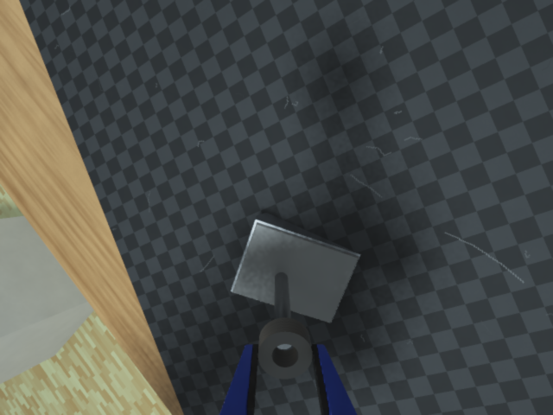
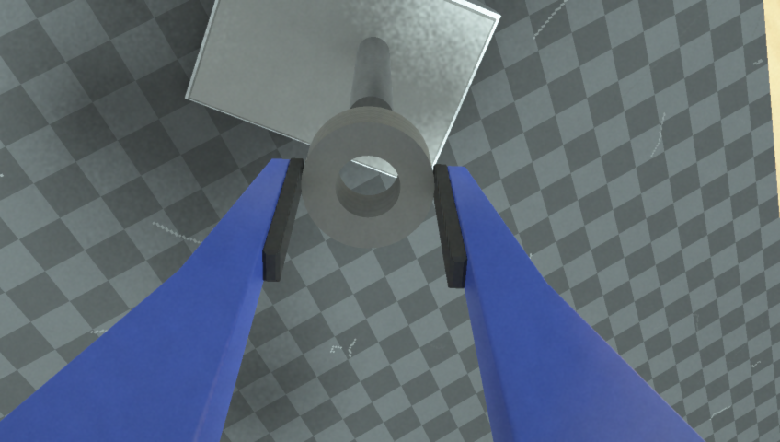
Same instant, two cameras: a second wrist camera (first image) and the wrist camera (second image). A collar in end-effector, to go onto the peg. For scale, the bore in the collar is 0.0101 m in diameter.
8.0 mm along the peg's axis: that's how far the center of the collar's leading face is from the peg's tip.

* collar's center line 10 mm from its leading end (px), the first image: (285, 355)
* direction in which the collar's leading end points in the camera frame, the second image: [-0.01, -0.37, 0.93]
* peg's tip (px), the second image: (370, 119)
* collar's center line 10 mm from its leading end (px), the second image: (367, 186)
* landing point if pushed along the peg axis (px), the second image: (369, 152)
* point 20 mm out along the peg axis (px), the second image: (369, 153)
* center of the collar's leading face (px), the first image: (284, 339)

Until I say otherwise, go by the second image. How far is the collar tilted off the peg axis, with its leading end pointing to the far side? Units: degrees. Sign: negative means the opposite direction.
0
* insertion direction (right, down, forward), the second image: [-0.01, -0.37, 0.93]
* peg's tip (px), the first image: (283, 341)

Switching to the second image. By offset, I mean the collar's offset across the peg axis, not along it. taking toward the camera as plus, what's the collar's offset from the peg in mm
-6.0 mm

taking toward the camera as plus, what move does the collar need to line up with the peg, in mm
+6.0 mm
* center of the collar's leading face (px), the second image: (368, 166)

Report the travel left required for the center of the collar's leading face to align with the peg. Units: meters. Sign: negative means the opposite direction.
-0.0001

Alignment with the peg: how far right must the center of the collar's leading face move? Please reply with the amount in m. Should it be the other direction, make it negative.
0.0001
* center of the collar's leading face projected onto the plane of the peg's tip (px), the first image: (284, 328)
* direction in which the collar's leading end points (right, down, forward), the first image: [0.00, -0.26, 0.97]

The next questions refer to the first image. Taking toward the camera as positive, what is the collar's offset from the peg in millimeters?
6.0 mm
